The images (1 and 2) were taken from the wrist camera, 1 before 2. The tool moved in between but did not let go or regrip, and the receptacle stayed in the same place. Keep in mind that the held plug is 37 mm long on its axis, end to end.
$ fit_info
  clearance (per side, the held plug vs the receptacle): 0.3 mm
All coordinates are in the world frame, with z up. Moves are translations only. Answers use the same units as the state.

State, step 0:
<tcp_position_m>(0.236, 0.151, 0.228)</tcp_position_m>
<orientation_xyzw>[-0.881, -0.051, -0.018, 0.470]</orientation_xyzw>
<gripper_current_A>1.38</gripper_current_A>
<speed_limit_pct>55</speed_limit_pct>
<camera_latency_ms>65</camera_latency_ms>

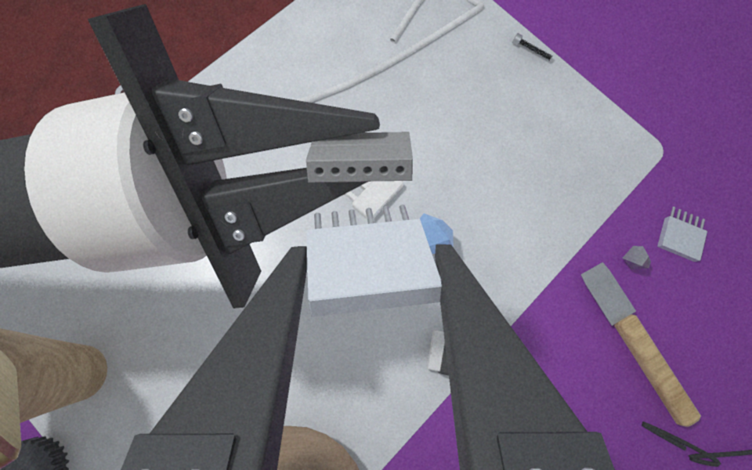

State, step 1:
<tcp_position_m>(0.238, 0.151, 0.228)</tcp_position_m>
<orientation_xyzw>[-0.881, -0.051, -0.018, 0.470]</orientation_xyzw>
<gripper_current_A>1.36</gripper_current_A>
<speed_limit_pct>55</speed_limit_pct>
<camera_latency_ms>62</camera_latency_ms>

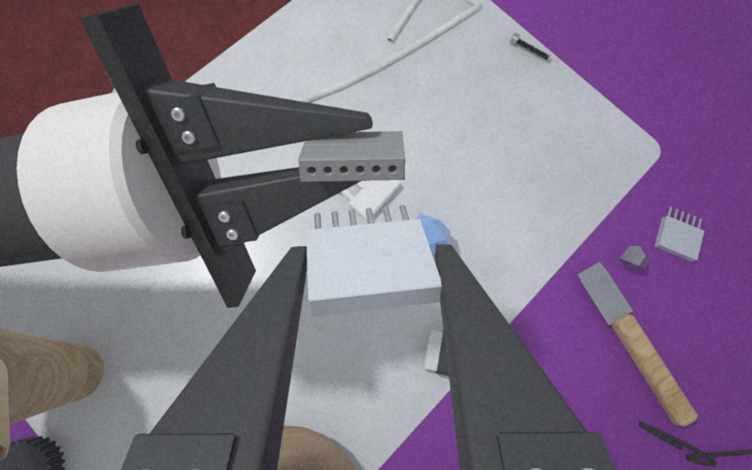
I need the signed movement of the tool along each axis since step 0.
(0.002, 0.000, 0.000)
